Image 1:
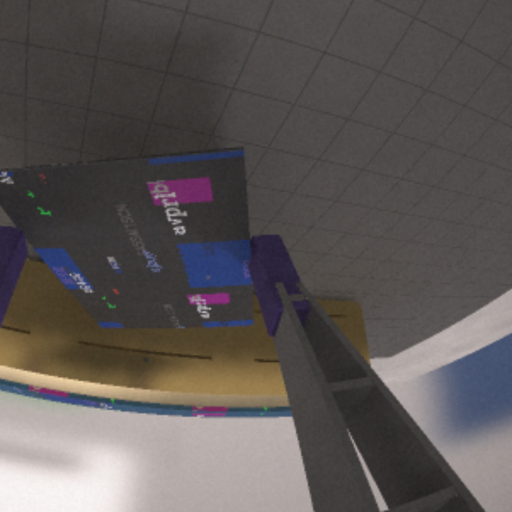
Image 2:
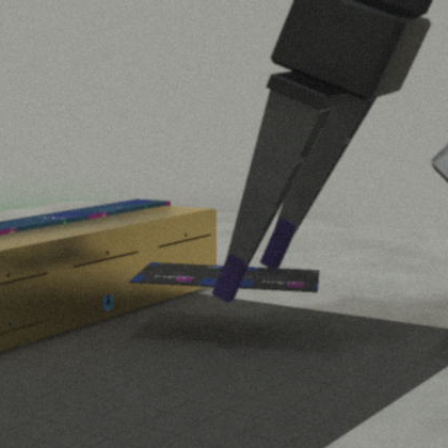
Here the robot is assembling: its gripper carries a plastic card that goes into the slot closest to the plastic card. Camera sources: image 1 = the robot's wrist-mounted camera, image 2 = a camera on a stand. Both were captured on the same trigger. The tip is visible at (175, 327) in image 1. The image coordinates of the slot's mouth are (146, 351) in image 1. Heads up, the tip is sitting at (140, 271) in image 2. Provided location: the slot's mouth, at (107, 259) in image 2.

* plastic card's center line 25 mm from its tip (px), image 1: (161, 298)

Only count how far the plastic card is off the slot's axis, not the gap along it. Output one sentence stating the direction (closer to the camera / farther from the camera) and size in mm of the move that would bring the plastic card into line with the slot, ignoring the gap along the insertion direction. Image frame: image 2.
Move it 4 mm farther from the camera.

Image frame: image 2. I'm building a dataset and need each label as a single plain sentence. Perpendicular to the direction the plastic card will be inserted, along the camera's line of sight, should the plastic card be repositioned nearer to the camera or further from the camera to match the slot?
It should be repositioned further from the camera.
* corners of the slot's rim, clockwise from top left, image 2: (74, 265), (137, 250), (137, 253), (74, 267)
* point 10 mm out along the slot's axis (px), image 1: (152, 345)

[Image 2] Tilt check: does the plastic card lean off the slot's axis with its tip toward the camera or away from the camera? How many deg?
25° toward

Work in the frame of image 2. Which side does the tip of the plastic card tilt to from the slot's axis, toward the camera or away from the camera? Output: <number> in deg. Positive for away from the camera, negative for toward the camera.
-25

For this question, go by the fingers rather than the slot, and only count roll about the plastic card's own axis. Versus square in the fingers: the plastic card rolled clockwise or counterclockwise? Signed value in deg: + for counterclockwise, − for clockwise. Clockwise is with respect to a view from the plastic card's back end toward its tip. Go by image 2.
-4

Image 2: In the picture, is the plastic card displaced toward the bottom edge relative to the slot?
Yes

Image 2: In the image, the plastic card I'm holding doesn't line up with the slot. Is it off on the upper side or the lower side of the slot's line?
lower
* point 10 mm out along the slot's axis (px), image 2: (122, 260)
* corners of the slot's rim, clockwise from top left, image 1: (81, 341), (209, 356), (209, 359), (80, 343)
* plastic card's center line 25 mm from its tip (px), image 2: (189, 274)
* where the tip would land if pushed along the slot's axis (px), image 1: (159, 345)
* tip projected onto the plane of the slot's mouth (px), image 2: (101, 267)

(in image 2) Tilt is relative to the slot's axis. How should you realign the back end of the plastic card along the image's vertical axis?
Tilt it down
